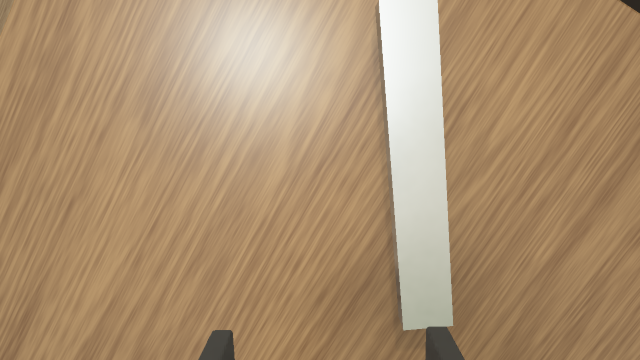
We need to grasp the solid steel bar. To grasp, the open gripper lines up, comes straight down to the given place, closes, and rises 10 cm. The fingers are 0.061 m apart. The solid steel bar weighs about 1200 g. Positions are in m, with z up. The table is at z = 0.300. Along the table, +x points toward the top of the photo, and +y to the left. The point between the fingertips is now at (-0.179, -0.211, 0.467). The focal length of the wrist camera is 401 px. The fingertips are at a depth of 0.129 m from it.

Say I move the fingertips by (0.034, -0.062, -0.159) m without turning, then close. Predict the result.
It's held firmly, and lifts cleanly.

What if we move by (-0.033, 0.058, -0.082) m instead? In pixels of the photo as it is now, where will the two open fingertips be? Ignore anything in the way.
(163, 318) and (276, 316)

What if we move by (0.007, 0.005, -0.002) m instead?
(222, 337) and (410, 333)

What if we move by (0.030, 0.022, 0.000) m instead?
(160, 272) and (357, 269)
